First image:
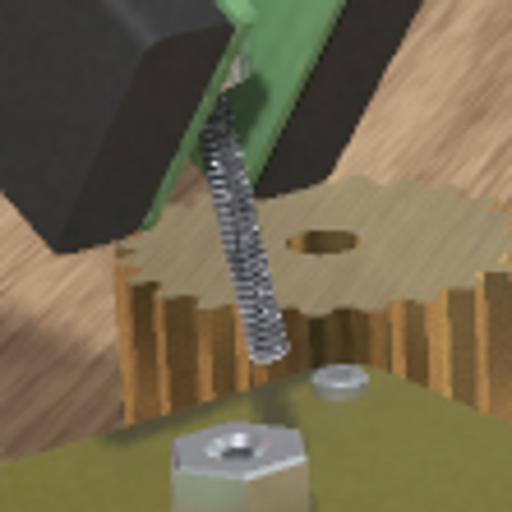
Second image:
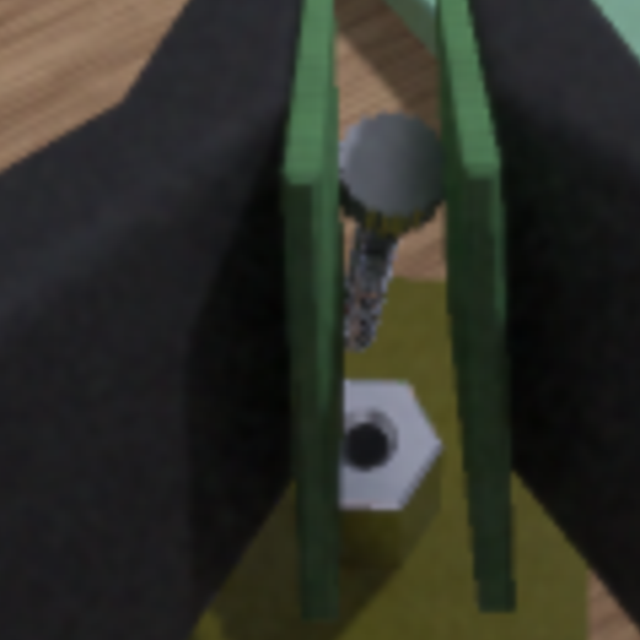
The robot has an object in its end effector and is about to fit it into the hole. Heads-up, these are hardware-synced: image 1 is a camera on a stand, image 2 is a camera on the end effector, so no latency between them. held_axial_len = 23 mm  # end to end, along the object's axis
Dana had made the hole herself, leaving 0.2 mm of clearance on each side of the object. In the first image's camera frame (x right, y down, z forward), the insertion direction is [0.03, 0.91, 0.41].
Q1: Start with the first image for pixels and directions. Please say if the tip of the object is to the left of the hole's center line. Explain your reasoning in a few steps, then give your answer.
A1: Tip at x=269, y=355, hole at x=237, y=446
Gap along the axis ≈ 7.8 mm
Pushed straight in, it lands at x=275, y=456
Its miss has a component of 36.9 px to the right
Scale that way ≈ 13.74 px/mm
Offset = 36.9 / 13.74 = 2.7 mm
Answer: No
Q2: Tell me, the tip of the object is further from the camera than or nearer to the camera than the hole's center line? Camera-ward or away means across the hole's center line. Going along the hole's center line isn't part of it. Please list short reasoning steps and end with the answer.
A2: The first image: tip at x=269, y=355, hole at x=237, y=446
The second image: tip at x=354, y=331, hole at x=365, y=439
Let g be the gap along the axis, d the offset away from the first image's camera, and s the offset to the right in the first image
s ≈ 2.7 mm
In the first image it looks 6.4 mm out along the axis: 0.93 g + 0.38 d = 6.4
In the second image it looks 6.9 mm out along the axis: 0.51 g - 0.68 d + 0.53 s = 6.9
Solving: g = 7.8 mm, d = -2.2 mm
Answer: Nearer
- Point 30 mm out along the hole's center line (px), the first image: x=213, y=49
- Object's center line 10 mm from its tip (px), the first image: x=238, y=224
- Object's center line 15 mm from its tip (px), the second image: x=378, y=227
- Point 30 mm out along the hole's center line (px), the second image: x=365, y=172
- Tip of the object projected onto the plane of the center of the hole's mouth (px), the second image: x=355, y=395
